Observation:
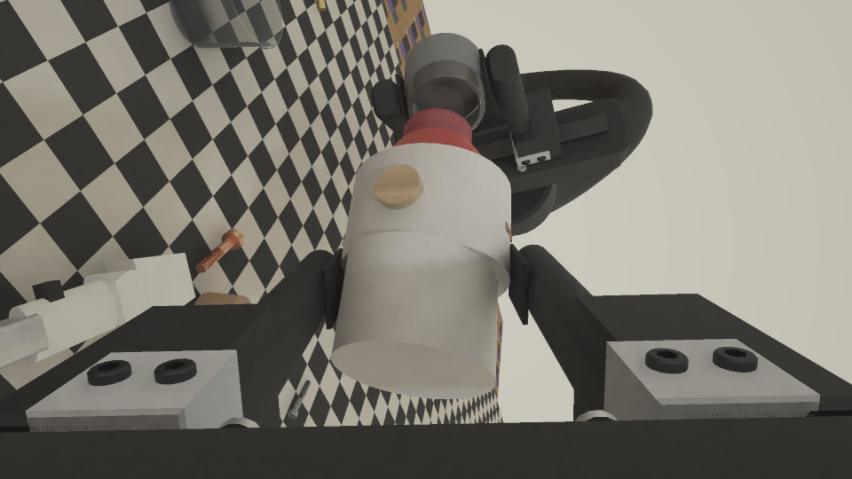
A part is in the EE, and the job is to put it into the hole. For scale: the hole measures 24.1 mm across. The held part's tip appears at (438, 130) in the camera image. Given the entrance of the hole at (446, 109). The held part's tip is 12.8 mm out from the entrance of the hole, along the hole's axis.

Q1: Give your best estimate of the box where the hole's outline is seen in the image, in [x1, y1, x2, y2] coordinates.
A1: [412, 80, 480, 136]

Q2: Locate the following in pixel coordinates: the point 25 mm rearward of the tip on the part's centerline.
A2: (432, 192)

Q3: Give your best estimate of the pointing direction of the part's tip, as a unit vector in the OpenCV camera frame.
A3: [0.09, -0.88, 0.46]

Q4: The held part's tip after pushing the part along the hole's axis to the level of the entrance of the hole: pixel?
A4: (437, 108)

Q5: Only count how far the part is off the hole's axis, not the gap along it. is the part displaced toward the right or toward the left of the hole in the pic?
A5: toward the left

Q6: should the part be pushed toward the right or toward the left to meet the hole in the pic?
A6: toward the right

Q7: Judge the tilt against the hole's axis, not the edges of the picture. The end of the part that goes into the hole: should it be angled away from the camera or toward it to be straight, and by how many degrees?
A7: Away from the camera, 12.0°

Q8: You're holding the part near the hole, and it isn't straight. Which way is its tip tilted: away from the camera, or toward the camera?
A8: toward

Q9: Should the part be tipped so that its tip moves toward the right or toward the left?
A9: Its tip should move toward the left.

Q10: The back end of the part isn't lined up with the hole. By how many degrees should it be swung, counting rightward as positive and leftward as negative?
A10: +5.9°

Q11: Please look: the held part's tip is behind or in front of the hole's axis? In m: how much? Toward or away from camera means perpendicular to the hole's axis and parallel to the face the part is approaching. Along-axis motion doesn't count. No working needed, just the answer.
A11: In front, 0.001 m
